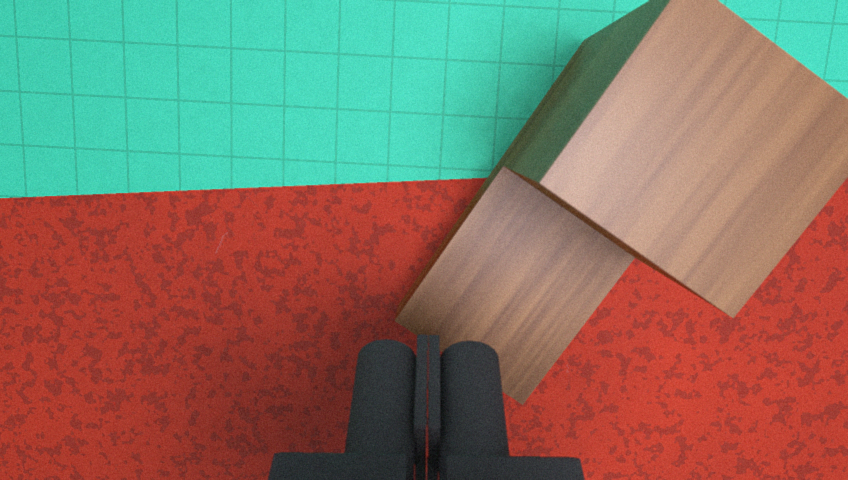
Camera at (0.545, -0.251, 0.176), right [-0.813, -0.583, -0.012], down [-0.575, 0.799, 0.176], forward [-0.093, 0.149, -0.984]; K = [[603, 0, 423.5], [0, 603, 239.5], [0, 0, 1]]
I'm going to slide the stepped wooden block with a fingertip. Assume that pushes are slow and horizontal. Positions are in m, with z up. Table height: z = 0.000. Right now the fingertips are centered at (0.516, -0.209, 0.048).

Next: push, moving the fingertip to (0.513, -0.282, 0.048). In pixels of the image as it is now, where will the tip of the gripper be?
(642, 101)

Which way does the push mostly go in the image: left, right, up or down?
up

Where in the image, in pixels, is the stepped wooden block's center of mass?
(609, 183)

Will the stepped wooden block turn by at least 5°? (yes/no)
yes
